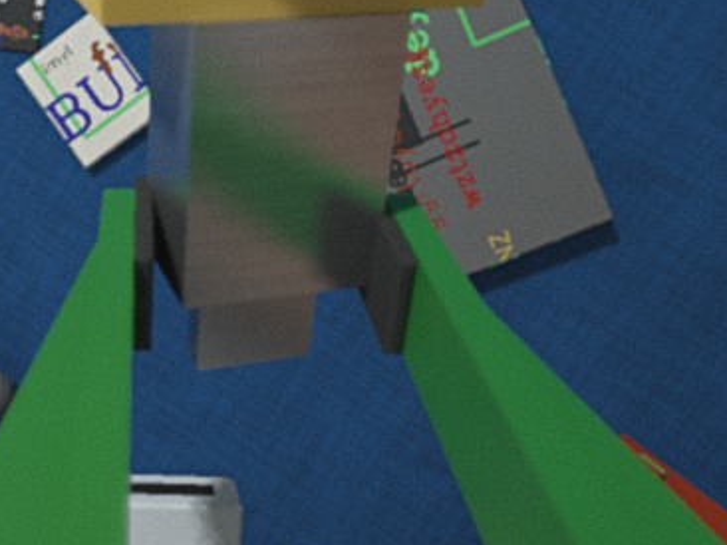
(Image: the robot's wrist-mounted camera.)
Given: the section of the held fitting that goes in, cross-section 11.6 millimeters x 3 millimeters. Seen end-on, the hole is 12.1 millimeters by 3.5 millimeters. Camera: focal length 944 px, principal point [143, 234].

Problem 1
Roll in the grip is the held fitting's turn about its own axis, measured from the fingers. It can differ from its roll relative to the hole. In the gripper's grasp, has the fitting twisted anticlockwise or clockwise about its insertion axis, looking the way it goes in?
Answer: Anticlockwise
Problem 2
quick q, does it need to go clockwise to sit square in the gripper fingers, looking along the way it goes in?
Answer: yes
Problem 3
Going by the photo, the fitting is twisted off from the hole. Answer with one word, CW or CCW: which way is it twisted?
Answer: CCW
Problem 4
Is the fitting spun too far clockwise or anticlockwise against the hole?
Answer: anticlockwise
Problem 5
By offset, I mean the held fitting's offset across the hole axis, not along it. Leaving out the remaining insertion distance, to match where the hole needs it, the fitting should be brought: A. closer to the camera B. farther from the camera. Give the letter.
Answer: B
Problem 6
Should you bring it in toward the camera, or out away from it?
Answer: Out away from it
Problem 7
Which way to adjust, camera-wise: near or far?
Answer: Far.
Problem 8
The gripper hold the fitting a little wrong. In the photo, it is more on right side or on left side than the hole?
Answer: Right side
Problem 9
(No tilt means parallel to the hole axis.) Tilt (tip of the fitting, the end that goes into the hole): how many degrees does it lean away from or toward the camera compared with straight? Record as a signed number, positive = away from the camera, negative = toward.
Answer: 21°
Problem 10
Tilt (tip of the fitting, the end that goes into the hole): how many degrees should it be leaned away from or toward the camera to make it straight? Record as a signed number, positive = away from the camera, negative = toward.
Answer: -21°
